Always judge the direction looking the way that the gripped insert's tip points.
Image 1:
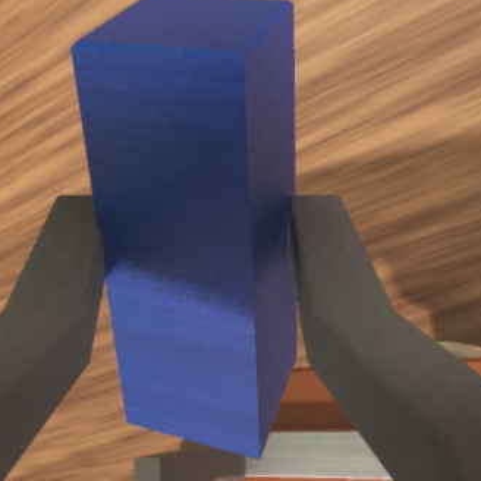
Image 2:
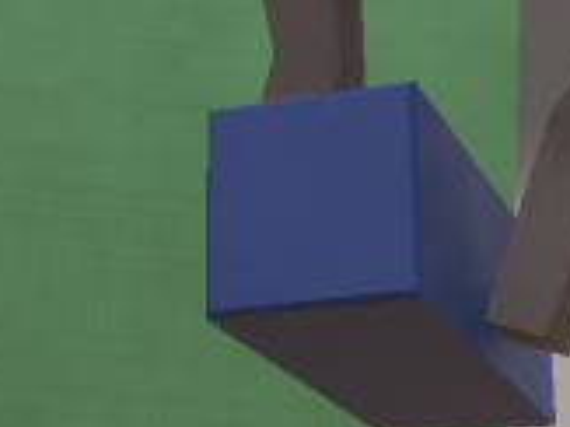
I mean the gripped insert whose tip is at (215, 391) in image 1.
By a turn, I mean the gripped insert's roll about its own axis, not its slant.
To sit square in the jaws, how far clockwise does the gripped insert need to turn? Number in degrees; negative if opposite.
-21
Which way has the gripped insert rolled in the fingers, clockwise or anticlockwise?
clockwise
